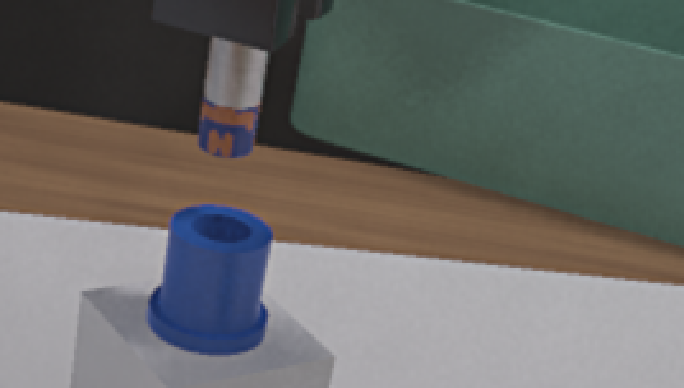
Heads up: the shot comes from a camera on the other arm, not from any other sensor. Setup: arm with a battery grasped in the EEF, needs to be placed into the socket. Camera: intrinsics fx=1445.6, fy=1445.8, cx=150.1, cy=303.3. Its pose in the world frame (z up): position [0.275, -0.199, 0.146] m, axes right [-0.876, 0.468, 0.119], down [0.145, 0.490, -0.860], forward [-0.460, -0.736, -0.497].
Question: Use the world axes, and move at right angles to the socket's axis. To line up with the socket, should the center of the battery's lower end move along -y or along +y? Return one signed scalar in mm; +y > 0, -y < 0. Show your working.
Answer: Move right ≈ 1.8 mm, along [-0.82, 0.57, 0.00]
Move to the far side ≈ -7.3 mm, along [-0.57, -0.82, 0.00]
y: 1.8 × 0.57 + -7.3 × -0.82 = 7.0 mm
Answer: 7.0
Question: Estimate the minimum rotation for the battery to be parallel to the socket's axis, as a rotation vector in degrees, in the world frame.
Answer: [0, -1, 0]
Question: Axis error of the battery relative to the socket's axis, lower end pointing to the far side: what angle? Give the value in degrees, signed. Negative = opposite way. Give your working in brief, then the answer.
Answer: If it were straight, the battery would be seen about 67° from end-on
It's seen about 66° from end-on
Its rear end leans 67 - 66 = 1° to the near side, so its lower end points to the far side
Answer: 1
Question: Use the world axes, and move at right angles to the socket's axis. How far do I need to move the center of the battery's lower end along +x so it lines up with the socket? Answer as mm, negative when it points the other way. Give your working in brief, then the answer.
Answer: Move right ≈ 1.8 mm, along [-0.82, 0.57, 0.00]
Move to the far side ≈ -7.3 mm, along [-0.57, -0.82, 0.00]
x: 1.8 × -0.82 + -7.3 × -0.57 = 2.7 mm
Answer: 2.7
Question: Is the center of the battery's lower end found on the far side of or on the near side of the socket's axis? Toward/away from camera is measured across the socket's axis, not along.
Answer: far side
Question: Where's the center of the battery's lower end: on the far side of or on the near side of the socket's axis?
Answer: far side
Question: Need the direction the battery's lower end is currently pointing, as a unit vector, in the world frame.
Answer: [-0.01, 0.00, -1.00]
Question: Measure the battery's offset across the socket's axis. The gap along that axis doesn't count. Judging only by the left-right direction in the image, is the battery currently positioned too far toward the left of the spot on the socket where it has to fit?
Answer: Yes
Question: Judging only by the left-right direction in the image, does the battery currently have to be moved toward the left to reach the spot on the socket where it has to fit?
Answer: No
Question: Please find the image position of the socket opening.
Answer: (221, 228)
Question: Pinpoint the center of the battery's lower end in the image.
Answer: (224, 147)
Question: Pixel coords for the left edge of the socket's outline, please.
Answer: (191, 223)
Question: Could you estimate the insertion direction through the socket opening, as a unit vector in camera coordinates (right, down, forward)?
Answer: [-0.12, 0.86, 0.50]
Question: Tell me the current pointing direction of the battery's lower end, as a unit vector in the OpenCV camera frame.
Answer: [-0.11, 0.86, 0.50]
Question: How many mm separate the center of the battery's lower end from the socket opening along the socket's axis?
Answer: 13.1 mm
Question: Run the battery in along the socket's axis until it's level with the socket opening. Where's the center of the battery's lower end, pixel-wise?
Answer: (214, 209)
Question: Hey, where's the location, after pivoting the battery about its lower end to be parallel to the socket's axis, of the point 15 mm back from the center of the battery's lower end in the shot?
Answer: (236, 73)
